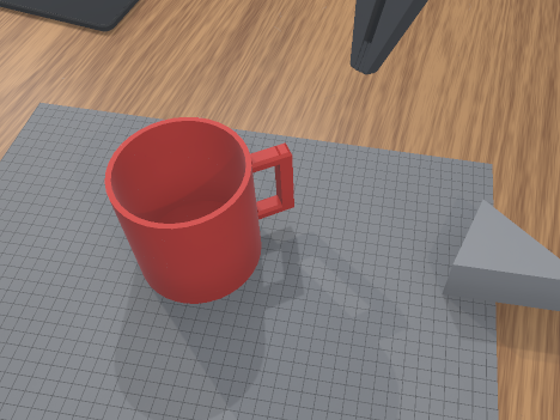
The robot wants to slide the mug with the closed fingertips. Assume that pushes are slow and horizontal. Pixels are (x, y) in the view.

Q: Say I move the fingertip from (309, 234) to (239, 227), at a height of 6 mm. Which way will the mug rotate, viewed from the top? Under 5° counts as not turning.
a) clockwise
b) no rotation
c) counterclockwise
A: c
